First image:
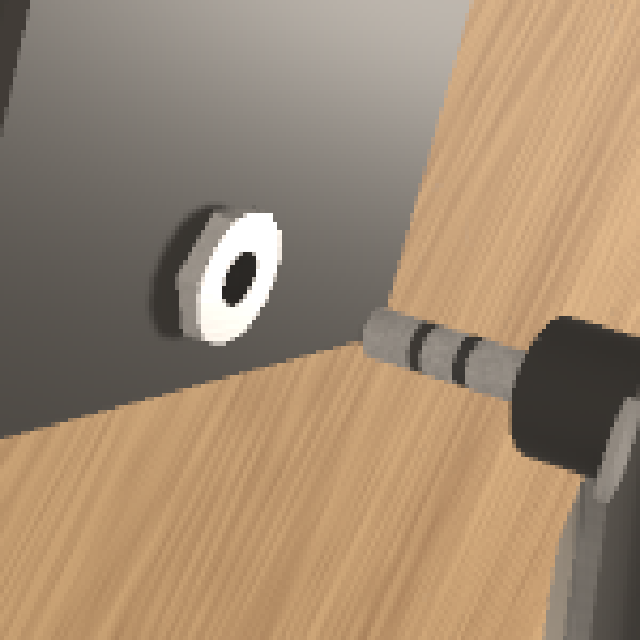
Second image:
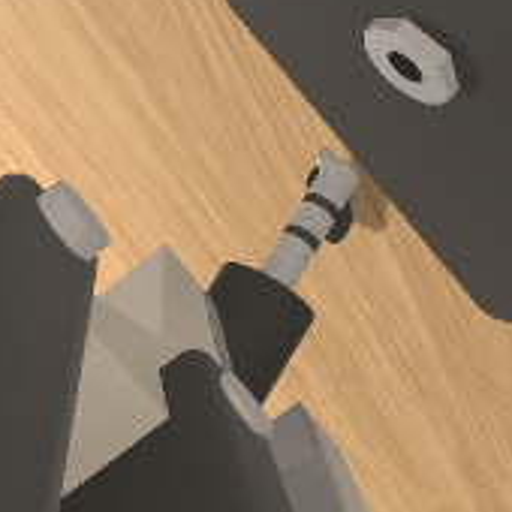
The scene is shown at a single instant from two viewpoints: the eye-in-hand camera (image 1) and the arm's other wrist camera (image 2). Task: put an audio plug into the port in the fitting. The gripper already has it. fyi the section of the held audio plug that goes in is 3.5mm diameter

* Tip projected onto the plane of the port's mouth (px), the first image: (222, 271)
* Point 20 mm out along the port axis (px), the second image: (270, 224)

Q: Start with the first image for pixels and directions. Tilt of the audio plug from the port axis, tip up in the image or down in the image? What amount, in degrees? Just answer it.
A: Down, 3.7 degrees
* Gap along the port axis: 11.7 mm
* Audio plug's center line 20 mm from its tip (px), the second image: (234, 347)
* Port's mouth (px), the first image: (239, 278)
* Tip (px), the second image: (345, 166)
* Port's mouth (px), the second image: (405, 66)
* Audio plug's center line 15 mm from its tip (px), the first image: (562, 390)

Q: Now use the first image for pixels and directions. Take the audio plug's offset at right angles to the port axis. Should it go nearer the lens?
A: No

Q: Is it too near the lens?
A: Yes
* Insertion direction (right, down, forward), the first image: [-0.92, -0.35, 0.20]
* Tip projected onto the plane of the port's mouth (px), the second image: (425, 73)
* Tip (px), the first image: (370, 330)

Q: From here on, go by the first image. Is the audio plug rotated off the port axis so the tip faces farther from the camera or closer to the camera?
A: Farther

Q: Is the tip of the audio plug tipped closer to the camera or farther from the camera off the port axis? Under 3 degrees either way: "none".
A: Farther
